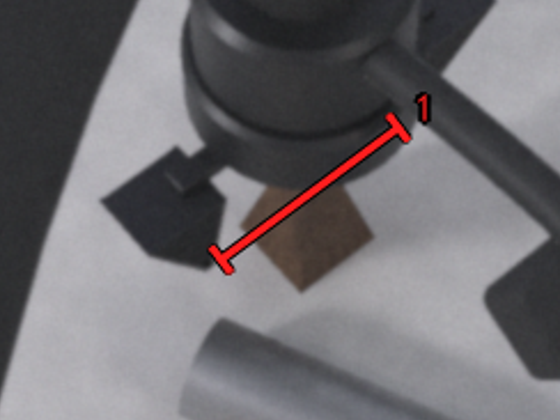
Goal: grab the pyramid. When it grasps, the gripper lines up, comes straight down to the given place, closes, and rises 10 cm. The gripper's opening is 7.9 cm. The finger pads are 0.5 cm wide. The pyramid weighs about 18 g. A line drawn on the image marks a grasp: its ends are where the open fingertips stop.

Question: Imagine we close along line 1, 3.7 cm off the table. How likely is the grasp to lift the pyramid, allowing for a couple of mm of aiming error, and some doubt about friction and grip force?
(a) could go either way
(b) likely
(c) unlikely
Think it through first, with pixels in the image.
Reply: Open fingertips: (221, 259) and (398, 127)
Way in: clear.
The fingers overlap it by 2.5 cm from their tips.
Width at the pads: 1.7 cm
Once gripped, the pads press on it about 15° from head-on.
Weight: about 18 g
Center of mass: (307, 207), 0.4 cm horizontally from the middle of where it's gripped
The pads can hold that.
Answer: b
